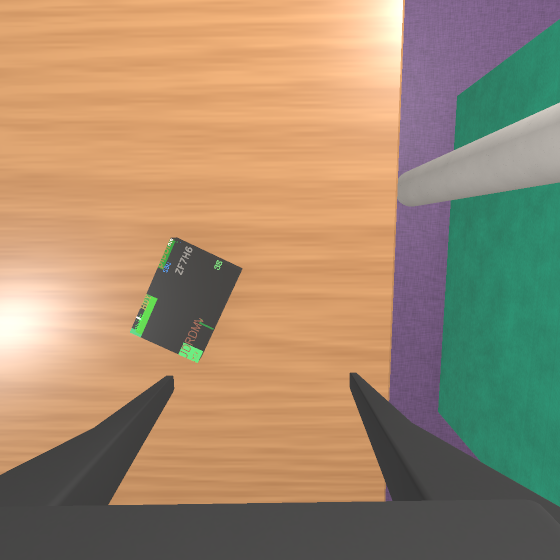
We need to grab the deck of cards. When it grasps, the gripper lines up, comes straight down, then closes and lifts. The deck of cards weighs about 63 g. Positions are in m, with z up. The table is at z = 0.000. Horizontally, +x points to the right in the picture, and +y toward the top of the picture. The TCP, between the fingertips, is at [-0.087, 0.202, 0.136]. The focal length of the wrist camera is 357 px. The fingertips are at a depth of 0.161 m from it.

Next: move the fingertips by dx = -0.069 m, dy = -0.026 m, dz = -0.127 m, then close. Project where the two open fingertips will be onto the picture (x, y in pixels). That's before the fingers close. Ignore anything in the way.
[136, 345] and [233, 343]

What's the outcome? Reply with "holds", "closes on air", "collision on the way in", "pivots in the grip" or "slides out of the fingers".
slides out of the fingers

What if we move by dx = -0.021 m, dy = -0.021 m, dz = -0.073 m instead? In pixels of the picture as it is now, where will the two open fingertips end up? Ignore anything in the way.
[176, 364] and [295, 362]

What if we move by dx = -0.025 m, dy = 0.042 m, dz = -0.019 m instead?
[130, 282] and [293, 279]
